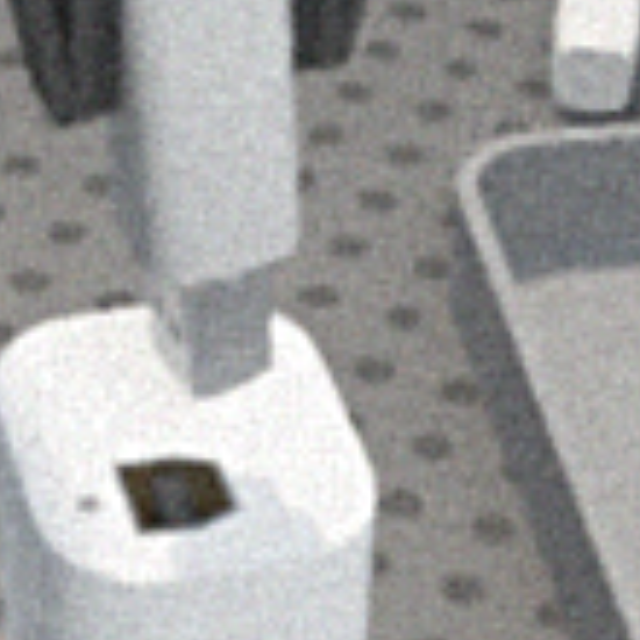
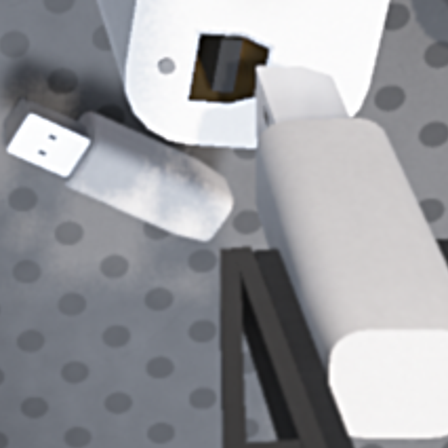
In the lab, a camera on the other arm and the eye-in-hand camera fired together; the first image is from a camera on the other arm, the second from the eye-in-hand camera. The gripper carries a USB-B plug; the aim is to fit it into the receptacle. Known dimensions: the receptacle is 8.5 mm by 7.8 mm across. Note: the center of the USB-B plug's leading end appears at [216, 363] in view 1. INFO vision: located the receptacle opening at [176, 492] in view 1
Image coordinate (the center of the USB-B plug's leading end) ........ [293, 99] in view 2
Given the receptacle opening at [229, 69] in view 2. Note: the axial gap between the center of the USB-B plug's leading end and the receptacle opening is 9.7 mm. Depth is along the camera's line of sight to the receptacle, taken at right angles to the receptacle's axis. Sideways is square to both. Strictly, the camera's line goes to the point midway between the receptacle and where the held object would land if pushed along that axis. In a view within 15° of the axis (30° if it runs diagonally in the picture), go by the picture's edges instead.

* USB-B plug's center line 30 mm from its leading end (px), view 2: [367, 298]
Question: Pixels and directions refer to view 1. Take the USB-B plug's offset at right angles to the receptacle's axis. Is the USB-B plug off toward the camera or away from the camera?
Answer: away from the camera
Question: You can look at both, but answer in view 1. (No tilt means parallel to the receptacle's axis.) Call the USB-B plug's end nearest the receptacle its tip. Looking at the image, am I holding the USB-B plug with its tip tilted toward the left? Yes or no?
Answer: No
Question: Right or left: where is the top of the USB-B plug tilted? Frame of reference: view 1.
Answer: left
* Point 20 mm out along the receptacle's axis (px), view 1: [178, 279]
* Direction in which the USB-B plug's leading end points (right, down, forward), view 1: [-0.01, 0.74, 0.68]
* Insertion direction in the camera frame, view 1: [-0.08, 0.75, 0.66]
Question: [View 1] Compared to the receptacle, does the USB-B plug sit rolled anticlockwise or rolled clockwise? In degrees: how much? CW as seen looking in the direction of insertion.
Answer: Anticlockwise, 9 degrees
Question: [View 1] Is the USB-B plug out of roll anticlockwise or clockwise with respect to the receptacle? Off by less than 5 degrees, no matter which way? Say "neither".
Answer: Anticlockwise
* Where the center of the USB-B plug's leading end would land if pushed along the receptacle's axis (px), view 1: [214, 463]
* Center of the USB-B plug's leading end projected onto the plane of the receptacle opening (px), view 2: [267, 49]
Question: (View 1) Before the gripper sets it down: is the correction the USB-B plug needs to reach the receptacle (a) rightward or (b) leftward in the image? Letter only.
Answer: b
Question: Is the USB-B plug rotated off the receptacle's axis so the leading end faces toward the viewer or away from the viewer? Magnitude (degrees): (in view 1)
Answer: Away, 1 degree
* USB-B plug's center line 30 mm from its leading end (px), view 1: [191, 22]
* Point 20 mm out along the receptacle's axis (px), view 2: [279, 181]
